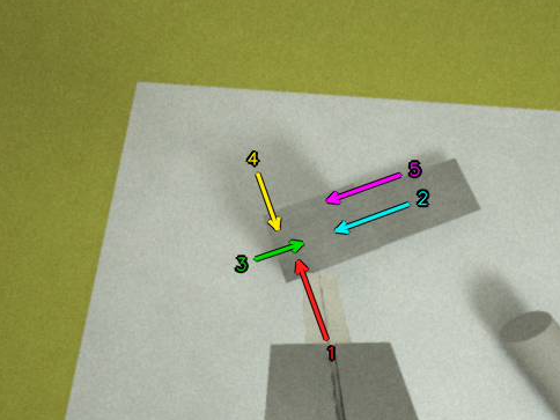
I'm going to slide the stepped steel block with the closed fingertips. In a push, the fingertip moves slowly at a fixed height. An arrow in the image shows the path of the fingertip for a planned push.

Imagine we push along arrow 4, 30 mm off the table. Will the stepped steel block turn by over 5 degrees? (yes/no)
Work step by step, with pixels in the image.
The push goes from (258, 174) to (277, 228).
In the image, it goes mostly down.
The center of mass is at (341, 228). Projected to the push's height, it's at (344, 225).
The push's line passes left of the center of mass.
Pushing down, left of the center of mass, turns it counterclockwise.
Answer: yes
